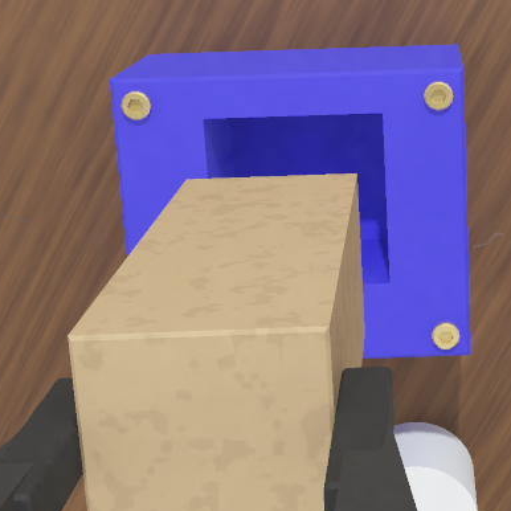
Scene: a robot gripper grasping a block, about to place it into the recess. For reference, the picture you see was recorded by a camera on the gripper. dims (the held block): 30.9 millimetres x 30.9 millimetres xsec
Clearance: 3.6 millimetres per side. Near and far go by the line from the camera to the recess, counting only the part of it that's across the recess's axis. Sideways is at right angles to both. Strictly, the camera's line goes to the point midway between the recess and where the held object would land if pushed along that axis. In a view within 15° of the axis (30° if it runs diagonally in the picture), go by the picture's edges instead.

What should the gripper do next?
It's lined up and straight, so push it straight in.
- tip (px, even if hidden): (277, 256)
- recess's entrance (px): (298, 202)
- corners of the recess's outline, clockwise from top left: (202, 118), (382, 113), (389, 283), (216, 289)
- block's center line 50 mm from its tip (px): (240, 360)
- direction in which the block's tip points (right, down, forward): [-0.03, -0.24, 0.97]
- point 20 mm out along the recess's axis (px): (288, 228)
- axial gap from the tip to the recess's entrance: 39.1 mm
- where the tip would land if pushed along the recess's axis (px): (298, 202)
